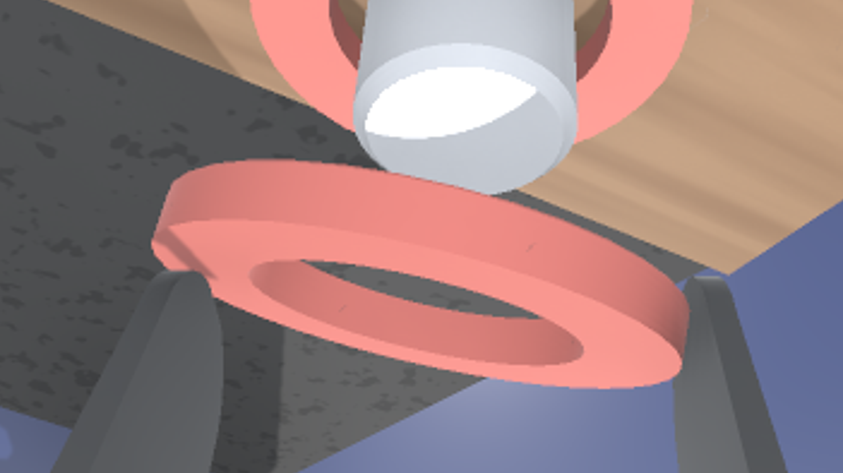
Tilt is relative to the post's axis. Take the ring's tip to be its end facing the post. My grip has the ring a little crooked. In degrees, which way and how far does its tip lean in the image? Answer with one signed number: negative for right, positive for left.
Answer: -10°

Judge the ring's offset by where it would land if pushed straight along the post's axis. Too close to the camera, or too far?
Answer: Too far.

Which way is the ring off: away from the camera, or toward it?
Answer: away

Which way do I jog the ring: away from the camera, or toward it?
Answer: toward

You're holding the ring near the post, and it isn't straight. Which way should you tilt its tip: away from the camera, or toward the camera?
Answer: away

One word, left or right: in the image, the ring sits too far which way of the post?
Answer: left
